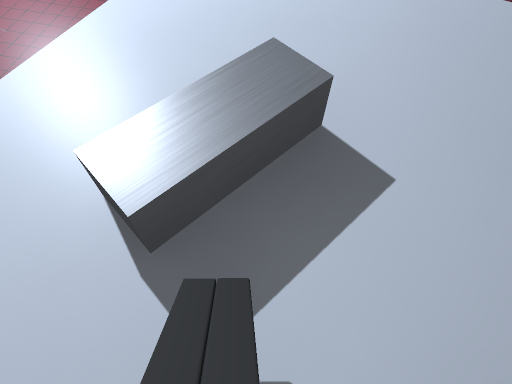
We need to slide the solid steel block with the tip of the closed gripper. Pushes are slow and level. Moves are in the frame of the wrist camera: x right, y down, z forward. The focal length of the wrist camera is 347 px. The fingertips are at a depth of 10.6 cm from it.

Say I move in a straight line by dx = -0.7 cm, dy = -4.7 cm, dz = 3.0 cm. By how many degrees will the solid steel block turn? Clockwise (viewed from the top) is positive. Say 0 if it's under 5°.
19

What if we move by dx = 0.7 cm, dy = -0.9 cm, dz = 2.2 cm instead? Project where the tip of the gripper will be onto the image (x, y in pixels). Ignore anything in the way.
(243, 252)

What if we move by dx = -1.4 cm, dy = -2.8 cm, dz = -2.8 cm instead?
(139, 208)

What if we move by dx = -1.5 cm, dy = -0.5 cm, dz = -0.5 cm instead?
(164, 283)

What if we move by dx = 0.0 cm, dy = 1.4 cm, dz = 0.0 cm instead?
(216, 340)
